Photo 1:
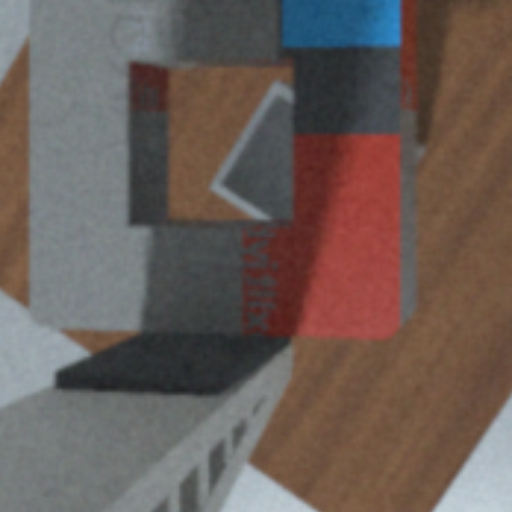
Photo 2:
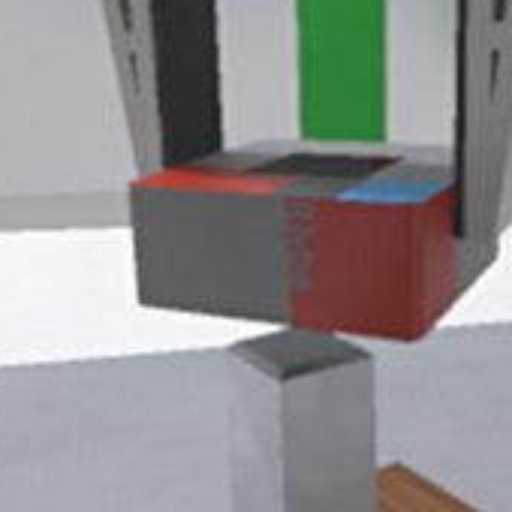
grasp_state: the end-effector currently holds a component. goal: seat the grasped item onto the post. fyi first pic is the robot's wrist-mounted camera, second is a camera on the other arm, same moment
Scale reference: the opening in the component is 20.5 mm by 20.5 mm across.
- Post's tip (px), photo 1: [293, 168]
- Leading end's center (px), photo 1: [243, 143]
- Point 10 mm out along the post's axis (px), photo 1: [279, 169]
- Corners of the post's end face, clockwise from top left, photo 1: [276, 93], [368, 151], [310, 243], [220, 184]
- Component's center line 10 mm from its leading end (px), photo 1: [226, 143]
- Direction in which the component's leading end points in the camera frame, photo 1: [0.24, 0.00, 0.97]
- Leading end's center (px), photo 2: [327, 280]
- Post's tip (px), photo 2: [297, 343]
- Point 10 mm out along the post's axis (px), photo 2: [295, 286]
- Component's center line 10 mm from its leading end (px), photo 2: [326, 221]
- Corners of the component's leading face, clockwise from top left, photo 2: [130, 306], [266, 236], [501, 257], [419, 345]
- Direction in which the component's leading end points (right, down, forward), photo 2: [0.04, 0.96, 0.28]
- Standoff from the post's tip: 9.9 mm
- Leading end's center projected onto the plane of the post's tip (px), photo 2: [329, 336]
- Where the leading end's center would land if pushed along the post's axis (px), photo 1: [258, 143]
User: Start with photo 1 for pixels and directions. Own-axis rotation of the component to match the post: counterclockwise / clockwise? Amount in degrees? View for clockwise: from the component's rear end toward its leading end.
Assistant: 32° clockwise
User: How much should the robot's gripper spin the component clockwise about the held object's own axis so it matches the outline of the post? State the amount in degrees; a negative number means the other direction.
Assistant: 32
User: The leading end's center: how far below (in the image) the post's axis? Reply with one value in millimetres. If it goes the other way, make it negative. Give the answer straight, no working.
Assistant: -3.6
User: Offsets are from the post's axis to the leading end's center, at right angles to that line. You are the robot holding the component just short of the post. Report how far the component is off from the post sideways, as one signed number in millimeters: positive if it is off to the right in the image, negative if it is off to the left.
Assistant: -4.9 mm
